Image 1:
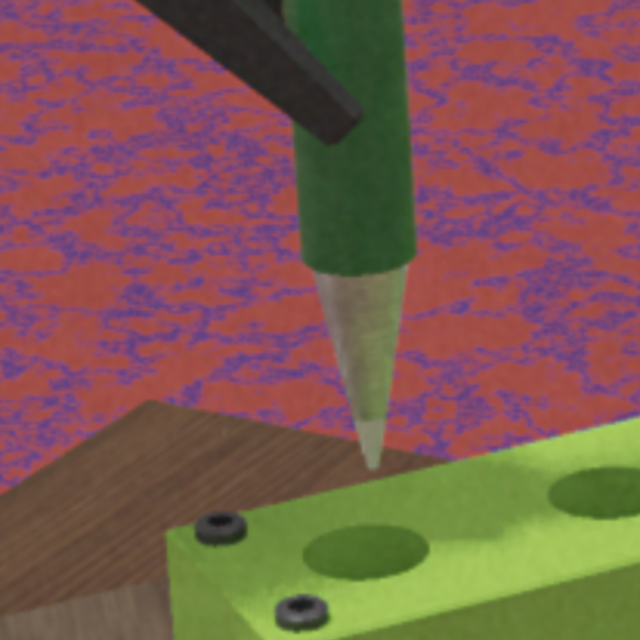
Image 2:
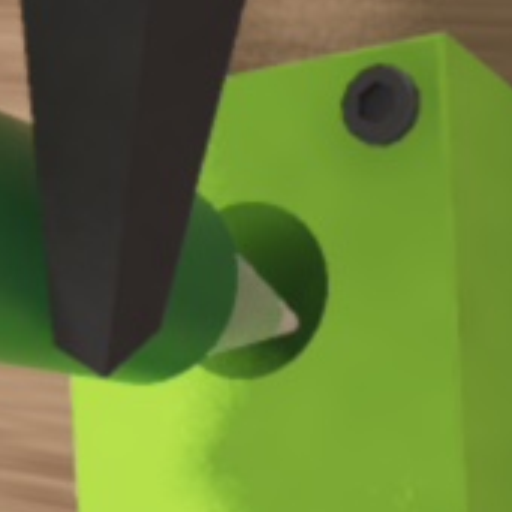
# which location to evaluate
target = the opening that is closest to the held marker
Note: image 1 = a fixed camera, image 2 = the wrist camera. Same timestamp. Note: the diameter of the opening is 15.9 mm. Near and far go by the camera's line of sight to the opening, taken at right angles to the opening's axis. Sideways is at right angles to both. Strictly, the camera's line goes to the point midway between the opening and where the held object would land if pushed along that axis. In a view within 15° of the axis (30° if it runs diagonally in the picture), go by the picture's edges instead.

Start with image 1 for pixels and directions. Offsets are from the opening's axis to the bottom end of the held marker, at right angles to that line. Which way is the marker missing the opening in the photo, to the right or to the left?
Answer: It's missing it to the right.

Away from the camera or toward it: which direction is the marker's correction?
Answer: Toward the camera.

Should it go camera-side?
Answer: Yes.

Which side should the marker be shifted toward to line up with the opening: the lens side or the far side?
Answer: the lens side
